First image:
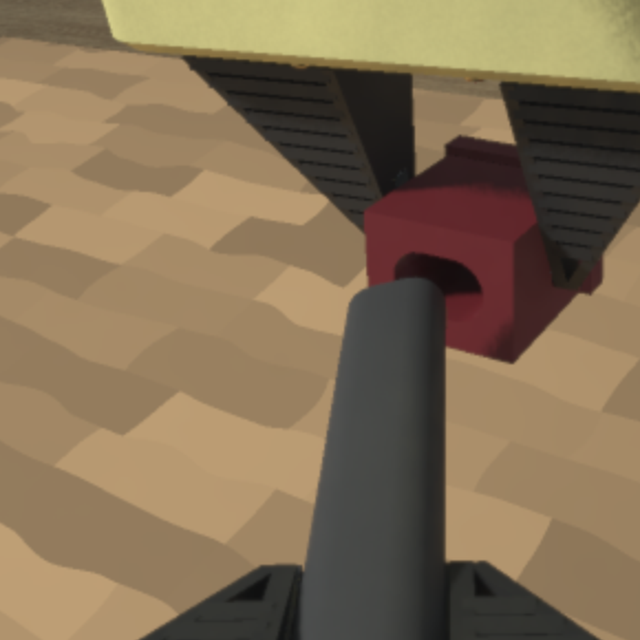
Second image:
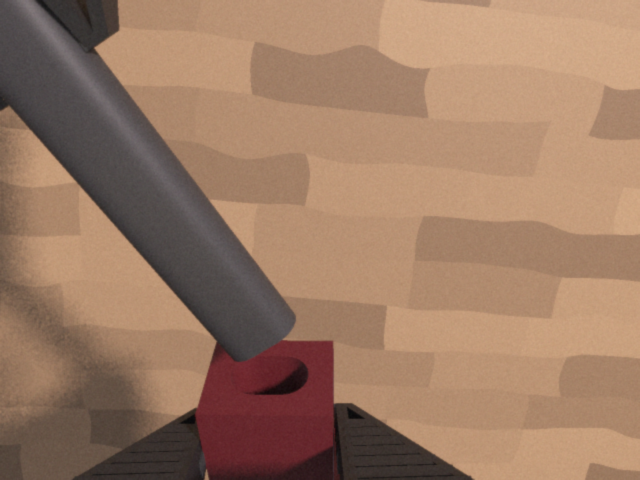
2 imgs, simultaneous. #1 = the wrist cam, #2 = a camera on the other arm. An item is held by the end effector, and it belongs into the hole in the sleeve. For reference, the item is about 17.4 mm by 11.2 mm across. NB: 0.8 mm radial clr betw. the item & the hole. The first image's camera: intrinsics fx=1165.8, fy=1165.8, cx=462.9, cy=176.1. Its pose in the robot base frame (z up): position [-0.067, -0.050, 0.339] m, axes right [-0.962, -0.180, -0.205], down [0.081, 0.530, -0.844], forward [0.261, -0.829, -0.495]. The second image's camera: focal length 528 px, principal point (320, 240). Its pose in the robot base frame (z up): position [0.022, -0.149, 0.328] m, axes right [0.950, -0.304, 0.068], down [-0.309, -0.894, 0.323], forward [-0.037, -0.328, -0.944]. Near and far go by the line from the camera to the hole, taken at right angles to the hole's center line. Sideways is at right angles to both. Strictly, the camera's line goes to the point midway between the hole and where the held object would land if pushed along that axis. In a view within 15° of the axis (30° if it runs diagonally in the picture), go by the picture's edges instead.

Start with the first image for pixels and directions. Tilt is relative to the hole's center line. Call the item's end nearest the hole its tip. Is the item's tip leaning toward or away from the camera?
It's leaning away from the camera.
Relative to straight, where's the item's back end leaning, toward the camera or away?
It's leaning toward the camera.
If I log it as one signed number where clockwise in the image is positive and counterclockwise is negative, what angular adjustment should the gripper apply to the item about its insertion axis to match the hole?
13°
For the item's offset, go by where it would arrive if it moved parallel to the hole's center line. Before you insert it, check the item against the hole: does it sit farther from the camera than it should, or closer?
Closer
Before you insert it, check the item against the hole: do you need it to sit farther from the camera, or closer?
Farther
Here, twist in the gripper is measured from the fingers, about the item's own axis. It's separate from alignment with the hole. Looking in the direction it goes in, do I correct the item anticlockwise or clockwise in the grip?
clockwise
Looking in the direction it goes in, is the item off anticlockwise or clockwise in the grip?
anticlockwise
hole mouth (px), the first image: (437, 287)
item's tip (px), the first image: (396, 310)
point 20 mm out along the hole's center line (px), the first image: (380, 335)
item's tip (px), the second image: (263, 335)
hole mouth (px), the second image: (269, 374)
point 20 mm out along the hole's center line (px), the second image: (263, 310)
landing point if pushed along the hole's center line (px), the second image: (267, 382)
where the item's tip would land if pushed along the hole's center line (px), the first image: (438, 275)
